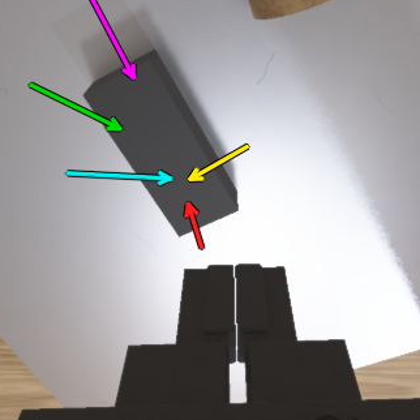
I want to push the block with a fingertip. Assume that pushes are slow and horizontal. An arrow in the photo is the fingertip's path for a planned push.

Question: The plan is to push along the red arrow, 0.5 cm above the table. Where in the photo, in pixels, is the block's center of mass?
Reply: (167, 147)

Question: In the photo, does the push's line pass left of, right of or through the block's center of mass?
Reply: Through it

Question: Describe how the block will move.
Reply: It slides along with almost no turn.
